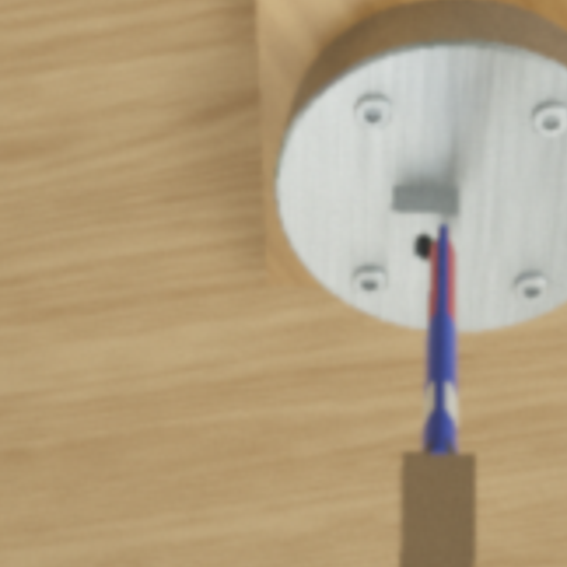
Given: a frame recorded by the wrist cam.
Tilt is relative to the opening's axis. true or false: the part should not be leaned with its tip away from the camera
true
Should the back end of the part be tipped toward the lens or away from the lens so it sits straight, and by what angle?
Away from the lens, 5°
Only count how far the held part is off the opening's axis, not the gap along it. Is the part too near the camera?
Yes
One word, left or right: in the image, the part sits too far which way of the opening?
right
